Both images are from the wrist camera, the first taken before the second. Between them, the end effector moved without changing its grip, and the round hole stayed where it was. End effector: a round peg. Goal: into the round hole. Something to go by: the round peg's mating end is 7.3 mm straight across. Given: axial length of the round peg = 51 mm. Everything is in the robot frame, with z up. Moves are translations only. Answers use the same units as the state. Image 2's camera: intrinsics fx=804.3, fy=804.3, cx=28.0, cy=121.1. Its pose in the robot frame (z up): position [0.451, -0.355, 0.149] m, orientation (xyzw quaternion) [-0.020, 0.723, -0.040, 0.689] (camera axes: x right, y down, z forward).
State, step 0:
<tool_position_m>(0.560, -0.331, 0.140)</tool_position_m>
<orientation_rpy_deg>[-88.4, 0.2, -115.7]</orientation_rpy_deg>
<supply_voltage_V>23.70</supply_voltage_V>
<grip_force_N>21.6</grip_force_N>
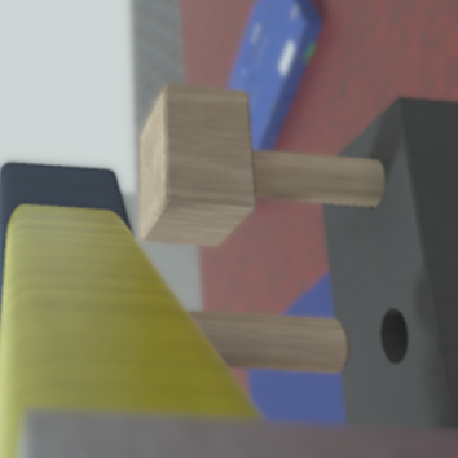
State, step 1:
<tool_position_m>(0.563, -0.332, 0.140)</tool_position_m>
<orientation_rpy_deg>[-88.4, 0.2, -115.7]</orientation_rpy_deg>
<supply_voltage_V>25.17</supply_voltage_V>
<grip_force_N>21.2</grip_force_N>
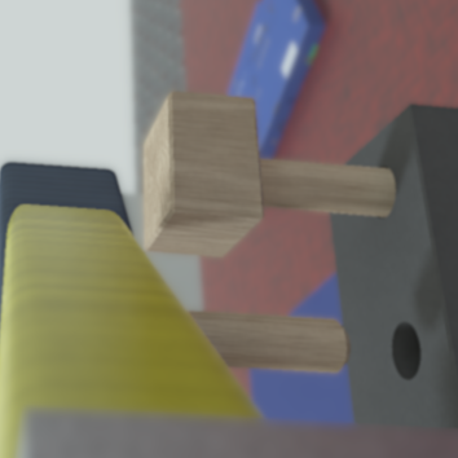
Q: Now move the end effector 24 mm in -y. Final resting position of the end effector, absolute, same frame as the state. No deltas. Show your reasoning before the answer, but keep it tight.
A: Now at (0.563, -0.332, 0.140)
Move by (0.000, -0.024, 0.000)
x: 0.563 + 0.000 = 0.563
y: -0.332 - 0.024 = -0.356
z: 0.140 + 0.000 = 0.140
Final answer: (0.563, -0.356, 0.140)
